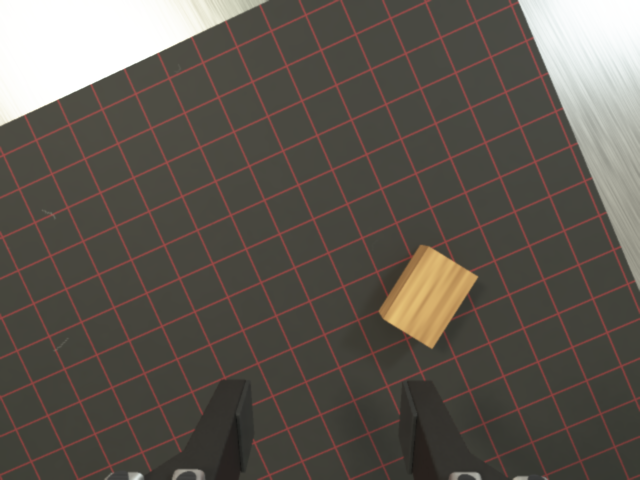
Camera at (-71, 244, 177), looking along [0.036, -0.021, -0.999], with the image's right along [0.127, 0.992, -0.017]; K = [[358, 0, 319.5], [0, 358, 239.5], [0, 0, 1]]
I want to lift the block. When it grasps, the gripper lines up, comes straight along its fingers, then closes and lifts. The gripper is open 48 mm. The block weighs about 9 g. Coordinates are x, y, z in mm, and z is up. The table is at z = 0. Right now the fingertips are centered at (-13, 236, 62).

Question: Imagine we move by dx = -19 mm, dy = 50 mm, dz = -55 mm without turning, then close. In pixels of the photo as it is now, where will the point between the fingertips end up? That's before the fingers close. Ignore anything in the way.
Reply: (426, 297)

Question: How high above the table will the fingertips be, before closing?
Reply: 7 mm

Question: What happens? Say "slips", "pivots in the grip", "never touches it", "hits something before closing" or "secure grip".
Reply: secure grip
